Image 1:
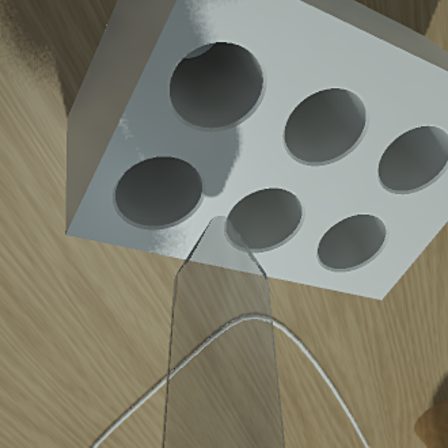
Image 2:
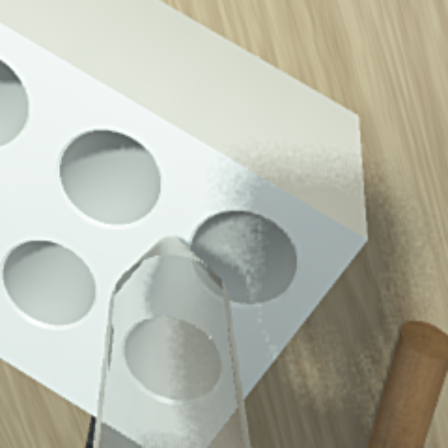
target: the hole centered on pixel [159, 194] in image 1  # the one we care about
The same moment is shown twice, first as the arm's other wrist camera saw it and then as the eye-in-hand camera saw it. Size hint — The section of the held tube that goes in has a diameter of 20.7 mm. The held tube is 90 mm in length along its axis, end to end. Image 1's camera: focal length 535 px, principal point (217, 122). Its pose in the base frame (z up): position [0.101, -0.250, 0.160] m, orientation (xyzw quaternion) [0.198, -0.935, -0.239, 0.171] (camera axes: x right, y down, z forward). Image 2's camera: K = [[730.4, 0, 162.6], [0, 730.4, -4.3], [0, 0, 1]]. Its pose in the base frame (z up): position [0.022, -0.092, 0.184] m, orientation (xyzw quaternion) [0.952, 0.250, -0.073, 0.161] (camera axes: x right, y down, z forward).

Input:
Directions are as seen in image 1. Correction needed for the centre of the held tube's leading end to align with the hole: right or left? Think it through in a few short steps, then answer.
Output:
Tip at (220, 223), hole at (159, 194)
Gap along the axis ≈ 7.3 mm
Pushed straight in, it lands at (213, 204)
Its miss has a component of 49.2 px right
Scale that way ≈ 3.98 px/mm
Offset = 49.2 / 3.98 = 12.4 mm
Answer: left
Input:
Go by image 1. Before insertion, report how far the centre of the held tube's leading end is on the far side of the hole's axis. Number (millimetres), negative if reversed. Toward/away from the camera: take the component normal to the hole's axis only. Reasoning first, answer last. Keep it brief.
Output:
Image 1: tip at (220, 223), hole at (159, 194)
Image 2: tip at (168, 248), hole at (242, 260)
Let g be the gap along the axis, d the offset away from image 1's camera, and s the offset to the right in image 1
s ≈ 12.4 mm
In image 1 it looks 10.2 mm out along the axis: 0.64 g + 0.77 d - 0.06 s = 10.2
In image 2 it looks 1.2 mm out along the axis: 0.59 g - 0.77 d + 0.25 s = 1.2
Solving: g = 7.4 mm, d = 8.1 mm
Answer: 8.1
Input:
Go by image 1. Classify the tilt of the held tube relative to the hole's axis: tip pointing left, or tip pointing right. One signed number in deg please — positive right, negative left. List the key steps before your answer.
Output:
Tip at (220, 223)
30 mm back along its center line: (221, 332)
If it were straight, that would be at (254, 323)
The difference has a component of 34.0 px left
At about 5.01 px/mm, that's 34.0 / 5.01 = 6.8 mm
Its tail end leans asin(6.8 / 30) = 13° that way, so its tip points right
Answer: 13
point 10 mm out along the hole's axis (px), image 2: (236, 292)
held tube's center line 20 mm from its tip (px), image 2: (169, 314)
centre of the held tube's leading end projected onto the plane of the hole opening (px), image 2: (176, 226)
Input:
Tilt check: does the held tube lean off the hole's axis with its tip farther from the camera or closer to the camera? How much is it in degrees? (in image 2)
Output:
6 degrees farther
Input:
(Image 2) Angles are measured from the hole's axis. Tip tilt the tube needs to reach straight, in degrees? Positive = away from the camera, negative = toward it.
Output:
-6°
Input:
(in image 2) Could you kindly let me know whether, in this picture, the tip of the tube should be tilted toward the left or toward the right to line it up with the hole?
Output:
The tip should be tilted toward the right.
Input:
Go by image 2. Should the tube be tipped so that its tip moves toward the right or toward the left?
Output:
Its tip should move toward the right.
